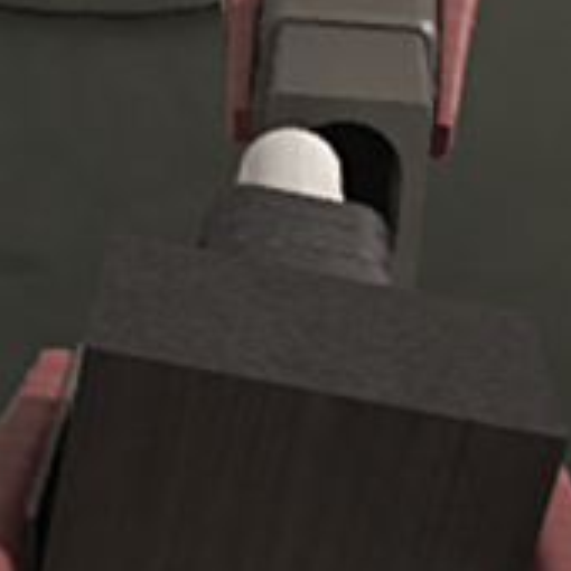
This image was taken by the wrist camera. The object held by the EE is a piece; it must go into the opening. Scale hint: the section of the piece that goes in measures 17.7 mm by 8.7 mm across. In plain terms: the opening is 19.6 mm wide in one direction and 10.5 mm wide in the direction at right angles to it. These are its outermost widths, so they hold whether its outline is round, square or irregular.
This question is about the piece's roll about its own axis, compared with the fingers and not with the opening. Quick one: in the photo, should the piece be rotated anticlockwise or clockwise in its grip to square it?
It should be rotated anticlockwise in its grip.
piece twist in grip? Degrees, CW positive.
+8°
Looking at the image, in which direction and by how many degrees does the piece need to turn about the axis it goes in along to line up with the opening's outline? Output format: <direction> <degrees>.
counterclockwise 8
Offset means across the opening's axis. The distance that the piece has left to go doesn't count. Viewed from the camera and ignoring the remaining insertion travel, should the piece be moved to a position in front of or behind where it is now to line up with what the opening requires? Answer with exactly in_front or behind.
behind
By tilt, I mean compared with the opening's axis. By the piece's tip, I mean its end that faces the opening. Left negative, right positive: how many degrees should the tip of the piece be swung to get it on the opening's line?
2°
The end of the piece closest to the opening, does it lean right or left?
It leans left.
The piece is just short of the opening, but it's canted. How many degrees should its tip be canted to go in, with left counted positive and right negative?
-2°
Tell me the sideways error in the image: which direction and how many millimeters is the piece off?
Left, 5.5 mm
